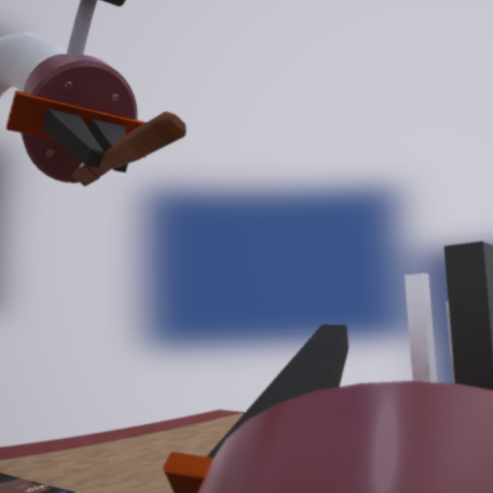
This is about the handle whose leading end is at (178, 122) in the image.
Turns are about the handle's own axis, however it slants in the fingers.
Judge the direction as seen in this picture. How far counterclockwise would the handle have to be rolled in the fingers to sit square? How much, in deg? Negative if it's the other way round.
29

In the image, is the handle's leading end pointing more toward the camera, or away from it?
toward

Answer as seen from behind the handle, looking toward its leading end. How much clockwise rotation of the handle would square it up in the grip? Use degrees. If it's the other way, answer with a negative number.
29

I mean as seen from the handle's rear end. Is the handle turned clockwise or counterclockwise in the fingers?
counterclockwise

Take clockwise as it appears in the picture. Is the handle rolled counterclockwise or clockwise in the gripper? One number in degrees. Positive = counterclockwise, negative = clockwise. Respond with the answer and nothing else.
-29
